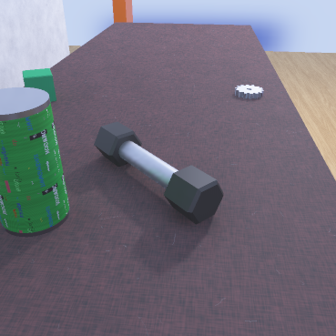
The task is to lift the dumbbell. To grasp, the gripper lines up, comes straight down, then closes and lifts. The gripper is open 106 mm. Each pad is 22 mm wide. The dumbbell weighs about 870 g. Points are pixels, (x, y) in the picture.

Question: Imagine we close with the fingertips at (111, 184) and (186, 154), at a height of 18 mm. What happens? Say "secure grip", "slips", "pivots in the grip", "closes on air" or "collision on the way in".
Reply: secure grip
